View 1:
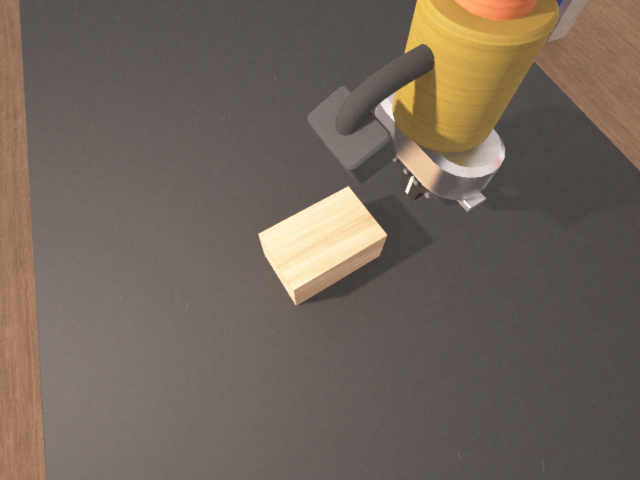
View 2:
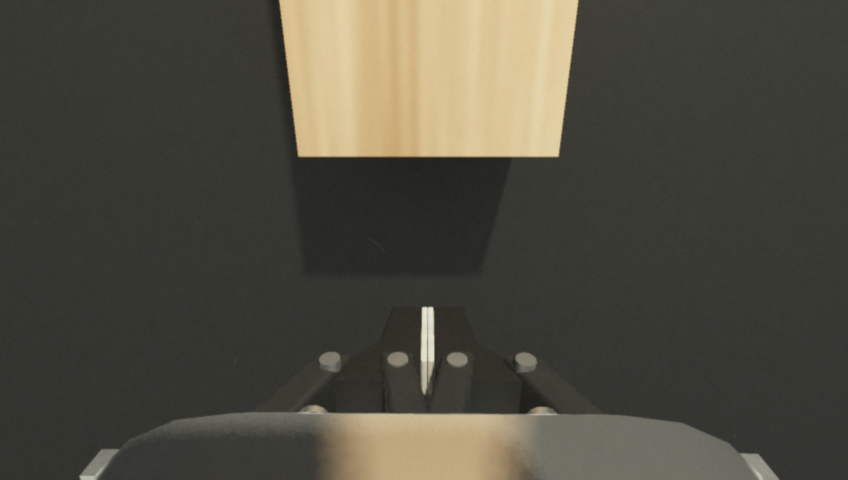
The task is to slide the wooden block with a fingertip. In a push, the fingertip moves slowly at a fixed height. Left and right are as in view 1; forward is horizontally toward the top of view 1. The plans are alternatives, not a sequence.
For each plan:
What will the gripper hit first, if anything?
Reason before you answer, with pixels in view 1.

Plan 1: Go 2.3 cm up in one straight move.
Path of the gripper's tip: [411, 190] to [417, 174]
Height above the table: 3.1 cm to 5.5 cm
Nothing is in the way.
Answer: Nothing

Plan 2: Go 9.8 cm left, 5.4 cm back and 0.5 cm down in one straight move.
Path of the gripper's tip: [411, 190] to [300, 247]
Height above the table: 3.1 cm to 2.6 cm
After 4.5 cm, a finger hits the wooden block at [362, 213].
Answer: The wooden block

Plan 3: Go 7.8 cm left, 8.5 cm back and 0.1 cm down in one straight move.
Path of the gripper's tip: [411, 190] to [324, 279]
Height above the table: 3.1 cm to 3.0 cm
After 4.6 cm, a finger hits the wooden block at [372, 224].
Answer: The wooden block

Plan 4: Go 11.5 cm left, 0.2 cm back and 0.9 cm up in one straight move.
Path of the gripper's tip: [411, 190] to [281, 186]
Height above the table: 3.1 cm to 4.0 cm
After 5.3 cm, a finger hits the wooden block at [355, 196].
Answer: The wooden block
